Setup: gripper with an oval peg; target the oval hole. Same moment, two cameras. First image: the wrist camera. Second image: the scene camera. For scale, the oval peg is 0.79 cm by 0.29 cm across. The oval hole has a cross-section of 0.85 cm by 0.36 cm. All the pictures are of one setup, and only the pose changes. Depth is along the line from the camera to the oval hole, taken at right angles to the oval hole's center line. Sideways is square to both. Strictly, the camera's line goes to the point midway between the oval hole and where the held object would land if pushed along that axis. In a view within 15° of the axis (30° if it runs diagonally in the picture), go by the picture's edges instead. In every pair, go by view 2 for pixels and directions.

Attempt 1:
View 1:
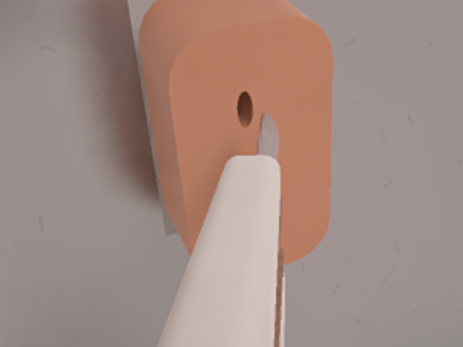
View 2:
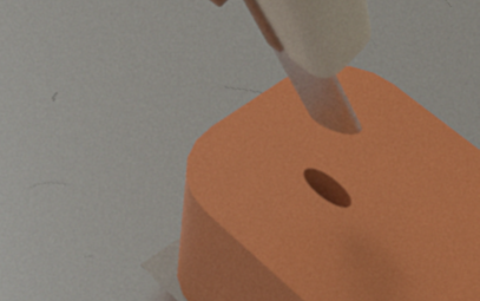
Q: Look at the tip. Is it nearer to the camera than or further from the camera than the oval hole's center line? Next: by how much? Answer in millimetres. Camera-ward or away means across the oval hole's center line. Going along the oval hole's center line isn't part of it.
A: further, 1.3 mm
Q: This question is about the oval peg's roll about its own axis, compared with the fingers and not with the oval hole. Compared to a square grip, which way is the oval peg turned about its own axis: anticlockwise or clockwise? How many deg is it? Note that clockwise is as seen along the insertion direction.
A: anticlockwise, 14°
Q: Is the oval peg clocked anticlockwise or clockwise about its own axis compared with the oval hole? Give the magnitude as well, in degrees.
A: anticlockwise, 14°
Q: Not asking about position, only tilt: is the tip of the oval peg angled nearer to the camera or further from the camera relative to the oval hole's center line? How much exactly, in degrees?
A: further, 19°
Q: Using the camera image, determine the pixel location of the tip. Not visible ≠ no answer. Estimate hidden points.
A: (335, 120)
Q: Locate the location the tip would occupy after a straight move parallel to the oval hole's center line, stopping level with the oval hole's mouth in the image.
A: (322, 179)
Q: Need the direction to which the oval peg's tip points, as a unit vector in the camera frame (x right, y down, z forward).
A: [0.46, 0.32, 0.83]
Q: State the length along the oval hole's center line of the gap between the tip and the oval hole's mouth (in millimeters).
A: 12.6 mm

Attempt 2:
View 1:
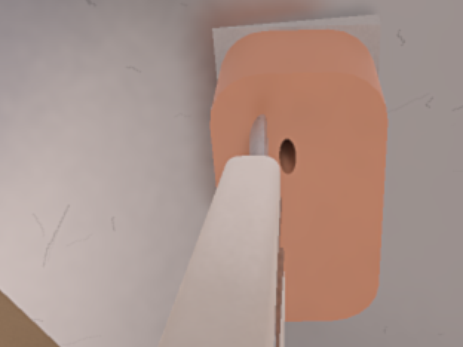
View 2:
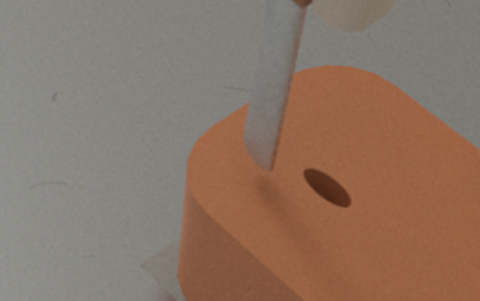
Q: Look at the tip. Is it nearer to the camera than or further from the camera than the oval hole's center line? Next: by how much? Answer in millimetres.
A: further, 0.7 mm
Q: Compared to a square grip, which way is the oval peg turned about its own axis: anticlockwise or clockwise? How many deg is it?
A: clockwise, 18°
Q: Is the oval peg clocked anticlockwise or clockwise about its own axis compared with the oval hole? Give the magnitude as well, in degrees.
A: clockwise, 18°
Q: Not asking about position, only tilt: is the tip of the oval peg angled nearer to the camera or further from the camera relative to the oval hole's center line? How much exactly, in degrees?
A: nearer, 2°
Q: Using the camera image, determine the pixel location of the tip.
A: (258, 150)
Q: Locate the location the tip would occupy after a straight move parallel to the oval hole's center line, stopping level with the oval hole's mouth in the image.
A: (255, 172)
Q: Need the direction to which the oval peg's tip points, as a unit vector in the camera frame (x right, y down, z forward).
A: [0.07, 0.59, 0.81]
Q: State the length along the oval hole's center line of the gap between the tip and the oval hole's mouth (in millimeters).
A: 4.7 mm

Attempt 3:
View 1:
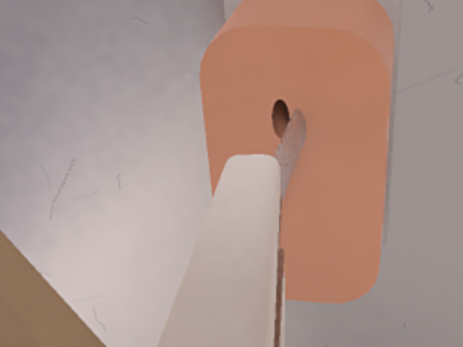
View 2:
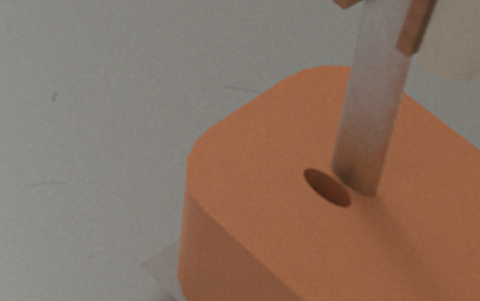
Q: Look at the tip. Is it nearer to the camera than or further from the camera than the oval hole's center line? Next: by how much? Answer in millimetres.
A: further, 2.2 mm
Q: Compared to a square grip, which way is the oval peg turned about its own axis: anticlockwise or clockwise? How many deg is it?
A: anticlockwise, 4°
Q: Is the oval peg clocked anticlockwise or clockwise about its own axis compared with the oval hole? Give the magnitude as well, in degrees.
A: anticlockwise, 4°
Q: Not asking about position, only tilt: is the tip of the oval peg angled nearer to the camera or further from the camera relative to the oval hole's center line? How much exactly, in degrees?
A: further, 2°
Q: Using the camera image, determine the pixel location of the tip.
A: (353, 179)
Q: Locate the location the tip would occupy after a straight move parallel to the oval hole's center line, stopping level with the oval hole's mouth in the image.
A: (353, 180)
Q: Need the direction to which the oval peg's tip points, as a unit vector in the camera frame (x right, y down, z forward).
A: [0.12, 0.53, 0.84]
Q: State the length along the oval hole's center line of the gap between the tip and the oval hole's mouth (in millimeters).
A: 0.2 mm

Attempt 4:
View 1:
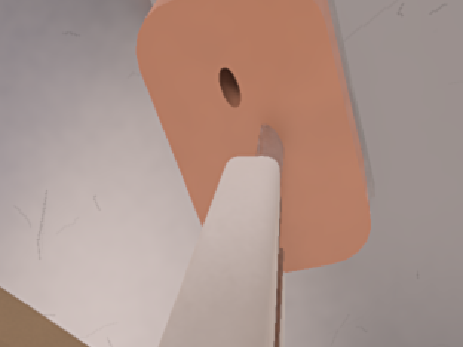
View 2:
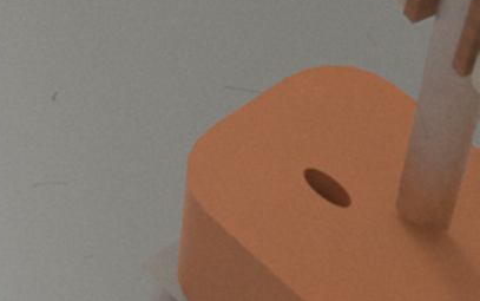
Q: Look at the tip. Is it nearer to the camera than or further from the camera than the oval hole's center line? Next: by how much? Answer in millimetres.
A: nearer, 2.2 mm
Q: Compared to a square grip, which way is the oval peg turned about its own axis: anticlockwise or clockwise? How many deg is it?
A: anticlockwise, 28°
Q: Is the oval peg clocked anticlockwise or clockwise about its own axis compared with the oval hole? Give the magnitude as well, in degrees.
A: anticlockwise, 15°
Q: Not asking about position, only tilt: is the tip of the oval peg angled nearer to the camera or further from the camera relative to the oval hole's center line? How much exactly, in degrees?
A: nearer, 2°
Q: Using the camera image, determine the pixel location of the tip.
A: (421, 216)
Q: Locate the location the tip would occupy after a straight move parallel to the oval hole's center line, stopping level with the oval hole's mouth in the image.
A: (420, 222)
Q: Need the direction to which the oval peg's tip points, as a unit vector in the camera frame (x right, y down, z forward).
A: [0.13, 0.59, 0.79]
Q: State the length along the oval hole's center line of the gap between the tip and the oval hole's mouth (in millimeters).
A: 1.3 mm

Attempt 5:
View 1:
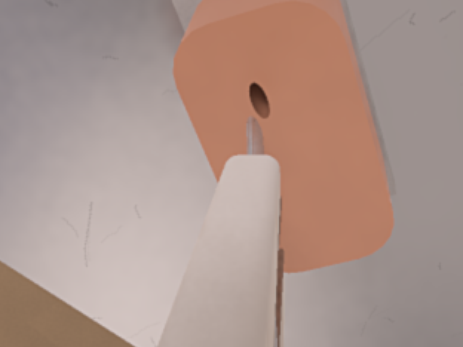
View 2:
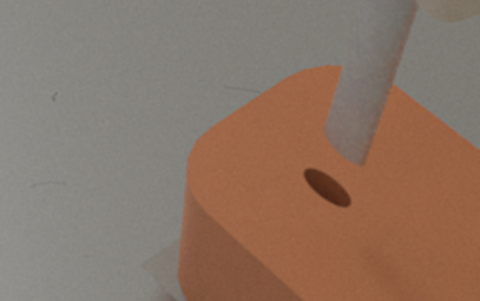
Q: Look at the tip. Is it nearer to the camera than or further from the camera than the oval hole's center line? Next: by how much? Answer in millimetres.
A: nearer, 1.7 mm
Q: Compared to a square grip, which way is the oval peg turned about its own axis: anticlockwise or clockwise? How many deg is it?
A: anticlockwise, 9°
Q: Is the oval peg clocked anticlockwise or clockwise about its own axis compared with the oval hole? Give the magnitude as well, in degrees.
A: clockwise, 6°
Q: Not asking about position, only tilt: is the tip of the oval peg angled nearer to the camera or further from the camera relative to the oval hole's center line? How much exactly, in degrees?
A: nearer, 4°
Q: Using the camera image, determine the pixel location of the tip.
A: (344, 146)
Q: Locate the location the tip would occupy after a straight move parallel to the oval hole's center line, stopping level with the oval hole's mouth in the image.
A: (332, 198)
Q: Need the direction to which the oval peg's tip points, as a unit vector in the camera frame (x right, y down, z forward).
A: [0.02, 0.60, 0.80]
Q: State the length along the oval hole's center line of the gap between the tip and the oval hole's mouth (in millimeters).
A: 11.4 mm
